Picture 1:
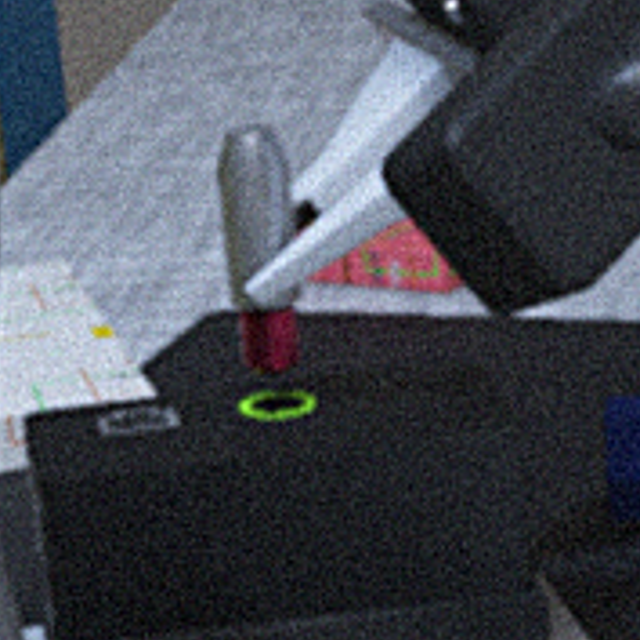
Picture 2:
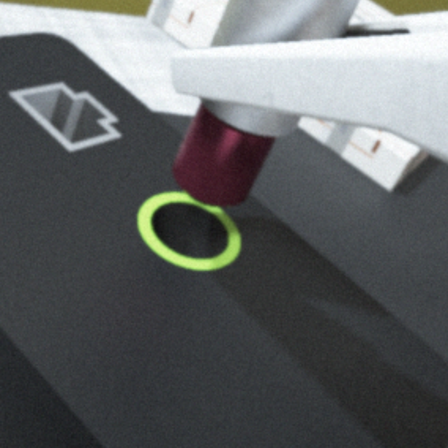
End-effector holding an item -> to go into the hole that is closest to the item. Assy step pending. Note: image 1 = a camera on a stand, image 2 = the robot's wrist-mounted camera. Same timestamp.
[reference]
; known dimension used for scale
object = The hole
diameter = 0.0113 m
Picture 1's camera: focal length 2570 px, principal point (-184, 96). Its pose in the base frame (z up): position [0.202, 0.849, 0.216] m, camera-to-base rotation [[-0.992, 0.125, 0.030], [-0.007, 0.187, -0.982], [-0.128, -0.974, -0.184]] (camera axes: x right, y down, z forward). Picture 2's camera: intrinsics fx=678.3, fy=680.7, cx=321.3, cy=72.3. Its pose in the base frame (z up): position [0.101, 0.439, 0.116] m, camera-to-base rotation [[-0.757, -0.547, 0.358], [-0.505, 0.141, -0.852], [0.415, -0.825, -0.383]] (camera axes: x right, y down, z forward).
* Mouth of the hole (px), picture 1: (277, 404)
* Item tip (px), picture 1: (273, 369)
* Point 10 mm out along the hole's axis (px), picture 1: (272, 354)
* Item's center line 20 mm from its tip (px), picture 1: (263, 268)
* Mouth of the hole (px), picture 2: (190, 229)
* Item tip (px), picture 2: (207, 188)
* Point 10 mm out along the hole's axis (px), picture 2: (216, 172)
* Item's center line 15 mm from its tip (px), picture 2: (250, 94)
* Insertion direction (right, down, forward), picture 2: [-0.42, 0.83, 0.38]
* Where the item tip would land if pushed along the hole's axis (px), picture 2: (188, 228)
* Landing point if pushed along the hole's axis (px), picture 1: (276, 404)
